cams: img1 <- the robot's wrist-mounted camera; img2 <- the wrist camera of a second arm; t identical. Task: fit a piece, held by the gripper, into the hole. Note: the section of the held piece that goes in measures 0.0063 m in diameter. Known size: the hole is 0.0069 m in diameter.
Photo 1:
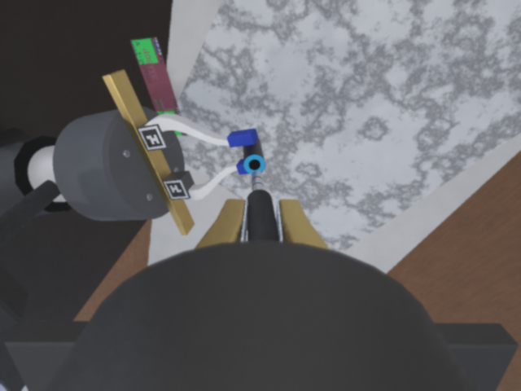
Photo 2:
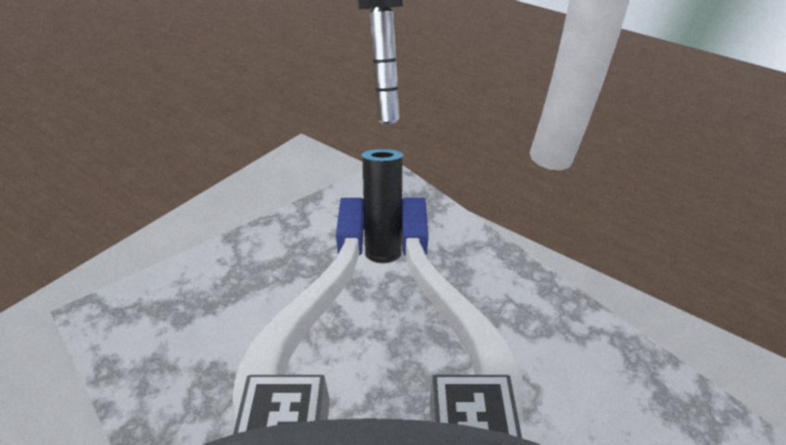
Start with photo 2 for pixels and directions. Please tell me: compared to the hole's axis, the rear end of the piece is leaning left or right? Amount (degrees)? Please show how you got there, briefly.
Tip at (388, 122)
20 mm back along its center line: (383, 48)
If it were straight, that would be at (388, 48)
The difference has a component of 4.9 px left
At about 3.69 px/mm, that's 4.9 / 3.69 = 1.3 mm
Its rear end leans asin(1.3 / 20) = 4° that way, so its tip points right
Final answer: 4 degrees left
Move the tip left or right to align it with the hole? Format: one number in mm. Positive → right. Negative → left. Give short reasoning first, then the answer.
Tip at (388, 122), hole at (382, 154)
Gap along the axis ≈ 9.7 mm
Pushed straight in, it lands at (388, 154)
Its miss has a component of 6.5 px right
Scale that way ≈ 3.37 px/mm
Offset = 6.5 / 3.37 = 1.9 mm
Final answer: -1.9
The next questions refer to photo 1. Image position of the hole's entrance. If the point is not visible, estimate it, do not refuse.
(254, 164)
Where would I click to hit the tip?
(256, 175)
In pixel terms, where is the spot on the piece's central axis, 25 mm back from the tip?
(258, 195)
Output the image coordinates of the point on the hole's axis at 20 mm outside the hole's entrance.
(256, 181)
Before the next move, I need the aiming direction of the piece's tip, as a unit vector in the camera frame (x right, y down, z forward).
[-0.06, -0.44, 0.90]
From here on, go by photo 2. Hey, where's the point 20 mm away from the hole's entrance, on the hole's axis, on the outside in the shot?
(381, 85)
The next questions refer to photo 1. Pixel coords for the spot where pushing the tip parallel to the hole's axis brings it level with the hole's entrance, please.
(255, 167)
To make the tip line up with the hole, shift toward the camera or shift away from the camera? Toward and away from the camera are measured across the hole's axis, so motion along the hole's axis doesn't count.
toward
